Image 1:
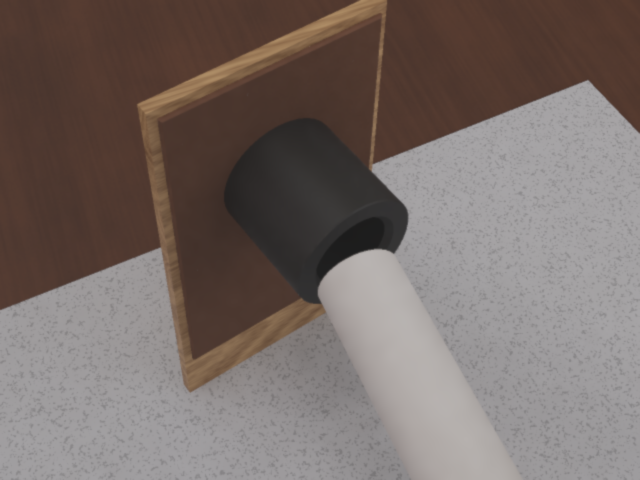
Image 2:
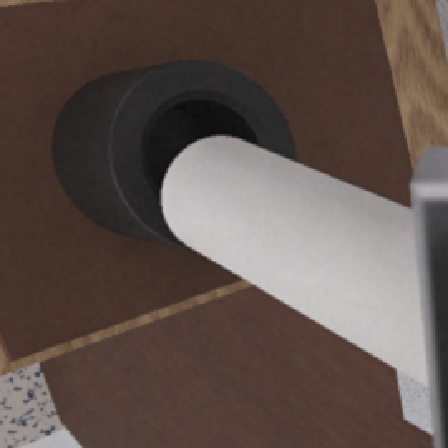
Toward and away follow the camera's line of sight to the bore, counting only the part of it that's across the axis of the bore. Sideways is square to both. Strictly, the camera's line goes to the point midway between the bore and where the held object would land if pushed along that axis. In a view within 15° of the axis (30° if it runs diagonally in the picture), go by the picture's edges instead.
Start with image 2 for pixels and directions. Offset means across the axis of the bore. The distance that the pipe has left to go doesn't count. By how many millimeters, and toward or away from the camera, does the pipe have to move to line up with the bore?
2 mm away from the camera.
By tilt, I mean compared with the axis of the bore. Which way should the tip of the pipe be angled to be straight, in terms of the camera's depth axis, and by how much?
Away from the camera, 5°
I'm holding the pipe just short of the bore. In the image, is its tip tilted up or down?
Up
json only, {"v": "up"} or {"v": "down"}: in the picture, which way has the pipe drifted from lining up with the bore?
{"v": "down"}
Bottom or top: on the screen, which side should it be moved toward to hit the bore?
top
